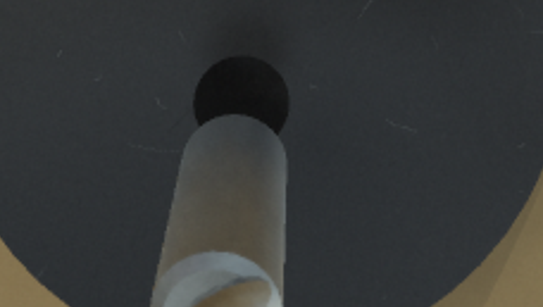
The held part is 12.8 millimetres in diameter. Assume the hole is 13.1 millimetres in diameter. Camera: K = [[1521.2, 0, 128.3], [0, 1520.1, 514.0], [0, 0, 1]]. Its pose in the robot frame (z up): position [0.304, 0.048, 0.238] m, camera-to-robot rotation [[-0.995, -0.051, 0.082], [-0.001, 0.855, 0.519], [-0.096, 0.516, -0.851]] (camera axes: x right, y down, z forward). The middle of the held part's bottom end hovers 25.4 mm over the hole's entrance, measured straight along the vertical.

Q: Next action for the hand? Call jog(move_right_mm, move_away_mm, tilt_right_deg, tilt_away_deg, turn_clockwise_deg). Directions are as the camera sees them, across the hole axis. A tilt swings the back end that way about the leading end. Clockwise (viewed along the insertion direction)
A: jog(0.0, 0.1, 0, 0, 0)
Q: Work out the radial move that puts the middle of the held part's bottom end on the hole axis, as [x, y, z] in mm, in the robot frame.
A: [0.0, 0.1, 0.0]
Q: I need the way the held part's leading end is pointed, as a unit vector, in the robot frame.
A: [0.00, 0.00, -1.00]
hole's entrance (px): (241, 104)
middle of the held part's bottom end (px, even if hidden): (234, 163)
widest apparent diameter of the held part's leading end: 84 px
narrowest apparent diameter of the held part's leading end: 81 px
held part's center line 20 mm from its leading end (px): (227, 221)
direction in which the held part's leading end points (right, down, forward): [0.10, -0.52, 0.85]
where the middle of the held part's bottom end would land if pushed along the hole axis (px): (241, 103)
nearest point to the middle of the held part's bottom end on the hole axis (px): (234, 163)
